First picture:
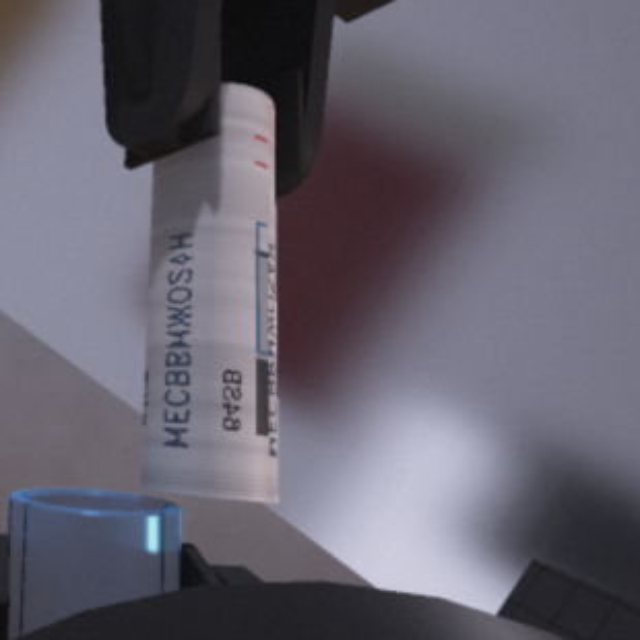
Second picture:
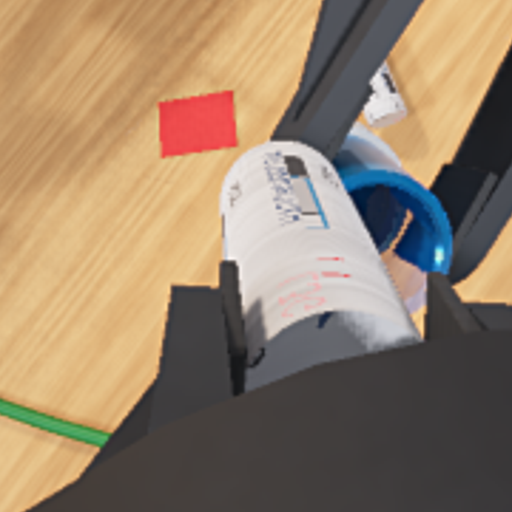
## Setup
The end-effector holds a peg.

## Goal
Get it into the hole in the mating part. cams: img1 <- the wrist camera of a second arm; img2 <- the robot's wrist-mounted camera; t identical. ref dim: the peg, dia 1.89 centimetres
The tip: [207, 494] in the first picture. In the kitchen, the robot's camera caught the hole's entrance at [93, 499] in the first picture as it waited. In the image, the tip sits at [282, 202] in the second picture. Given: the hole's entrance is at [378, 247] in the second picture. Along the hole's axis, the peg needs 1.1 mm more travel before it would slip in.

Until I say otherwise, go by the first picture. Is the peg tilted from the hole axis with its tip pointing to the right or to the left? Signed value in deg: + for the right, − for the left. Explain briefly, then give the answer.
Tip at [207, 494]
50 mm back along its center line: [212, 173]
If it were straight, that would be at [204, 164]
The difference has a component of 9.0 px to the right
At about 6.5 px/mm, that's 9.0 / 6.5 = 1.4 mm
Its back end leans asin(1.4 / 50) = 2° that way, so its tip points to the left
So: -2

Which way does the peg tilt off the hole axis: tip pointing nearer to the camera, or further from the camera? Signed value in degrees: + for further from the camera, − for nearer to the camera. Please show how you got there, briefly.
Tip at [207, 494]
50 mm back along its center line: [212, 173]
If it were straight, that would be at [204, 164]
The difference has a component of 8.1 px further from the camera
At about 2.17 px/mm, that's 8.1 / 2.17 = 3.7 mm
Its back end leans asin(3.7 / 50) = 4° that way, so its tip points nearer to the camera
So: -4

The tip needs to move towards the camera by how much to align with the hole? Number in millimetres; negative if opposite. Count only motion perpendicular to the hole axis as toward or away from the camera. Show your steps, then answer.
The first picture: tip at [207, 494], hole at [93, 499]
The second picture: tip at [282, 202], hole at [378, 247]
Let g be the gap along the axis, d the offset away from the first picture's camera, and s the offset to the right in the first picture
s ≈ 15.7 mm
In the first picture it looks 1.7 mm out along the axis: 0.99 g + 0.13 d - 0.01 s = 1.7
In the second picture it looks -7.2 mm across the axis (right is positive): -1.0 d - 0.04 s = -7.2
Solving: g = 1.0 mm, d = 6.6 mm
So: 6.6

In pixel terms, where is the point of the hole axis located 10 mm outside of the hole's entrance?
[95, 425]

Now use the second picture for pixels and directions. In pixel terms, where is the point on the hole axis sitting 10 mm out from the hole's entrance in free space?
[396, 270]

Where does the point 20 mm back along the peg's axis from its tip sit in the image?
[295, 249]

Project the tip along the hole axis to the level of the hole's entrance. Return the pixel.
[281, 200]

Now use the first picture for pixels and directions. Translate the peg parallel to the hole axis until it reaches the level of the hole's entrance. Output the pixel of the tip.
[207, 502]

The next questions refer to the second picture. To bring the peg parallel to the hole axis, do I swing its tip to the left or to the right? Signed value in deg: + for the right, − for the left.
-4

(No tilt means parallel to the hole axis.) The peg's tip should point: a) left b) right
a

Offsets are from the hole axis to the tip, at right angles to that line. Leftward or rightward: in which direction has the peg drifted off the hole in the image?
Leftward

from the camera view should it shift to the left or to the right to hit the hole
to the right
